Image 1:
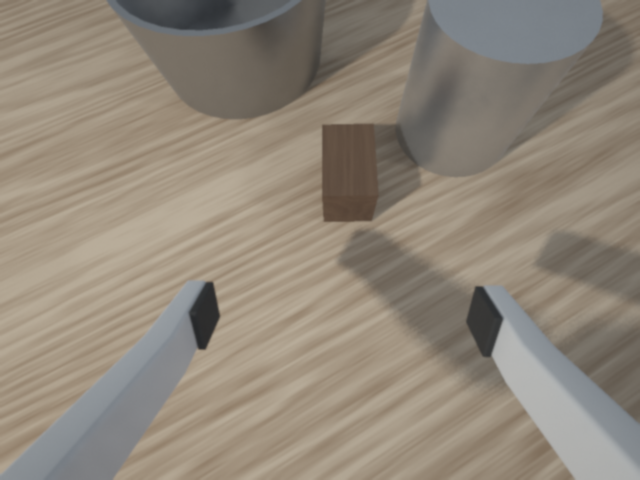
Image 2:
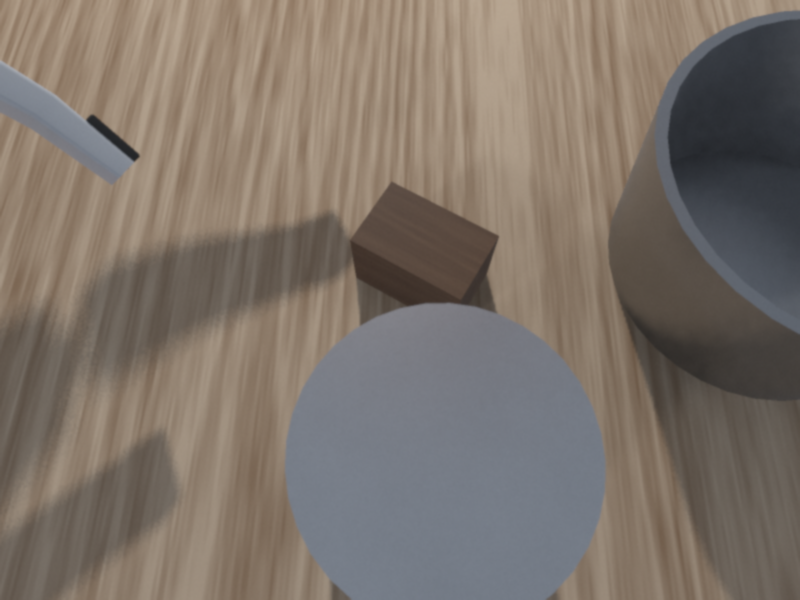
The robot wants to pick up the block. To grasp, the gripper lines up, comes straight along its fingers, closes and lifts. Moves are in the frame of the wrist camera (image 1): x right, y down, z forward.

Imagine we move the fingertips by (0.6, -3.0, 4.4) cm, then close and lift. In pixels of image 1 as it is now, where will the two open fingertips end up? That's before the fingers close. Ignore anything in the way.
(261, 214) and (437, 215)

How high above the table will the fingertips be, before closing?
2.6 cm

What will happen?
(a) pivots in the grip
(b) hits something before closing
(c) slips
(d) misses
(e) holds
d

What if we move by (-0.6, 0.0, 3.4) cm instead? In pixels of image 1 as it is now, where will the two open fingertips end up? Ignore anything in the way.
(228, 284) and (417, 287)

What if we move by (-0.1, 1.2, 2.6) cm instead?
(234, 317) and (435, 321)

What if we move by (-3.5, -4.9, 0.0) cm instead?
(106, 140) and (354, 140)

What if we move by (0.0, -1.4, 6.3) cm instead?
(256, 248) and (411, 250)
